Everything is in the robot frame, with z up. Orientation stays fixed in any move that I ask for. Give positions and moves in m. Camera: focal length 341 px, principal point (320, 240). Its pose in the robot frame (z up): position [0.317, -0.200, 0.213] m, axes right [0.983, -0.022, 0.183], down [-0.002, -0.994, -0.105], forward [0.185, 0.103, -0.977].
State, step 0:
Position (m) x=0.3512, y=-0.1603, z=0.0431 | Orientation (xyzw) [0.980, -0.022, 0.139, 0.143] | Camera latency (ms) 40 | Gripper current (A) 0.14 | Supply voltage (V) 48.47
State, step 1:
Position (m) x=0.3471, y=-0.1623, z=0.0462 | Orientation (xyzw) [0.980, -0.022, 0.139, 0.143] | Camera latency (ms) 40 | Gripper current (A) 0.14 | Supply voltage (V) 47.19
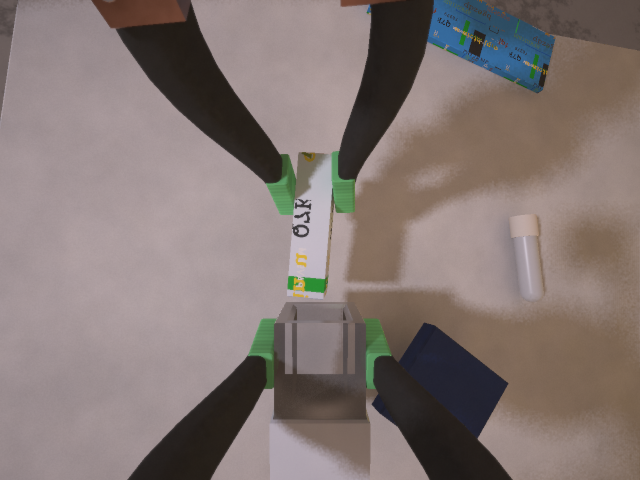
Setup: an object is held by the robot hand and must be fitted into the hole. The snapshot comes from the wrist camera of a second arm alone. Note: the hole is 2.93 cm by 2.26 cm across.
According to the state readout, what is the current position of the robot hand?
x=0.3471, y=-0.1623, z=0.0462

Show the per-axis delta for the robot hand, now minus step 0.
x=-0.0041, y=-0.0020, z=0.0031

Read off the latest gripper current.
0.14 A

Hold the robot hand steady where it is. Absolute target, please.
x=0.3471, y=-0.1623, z=0.0462
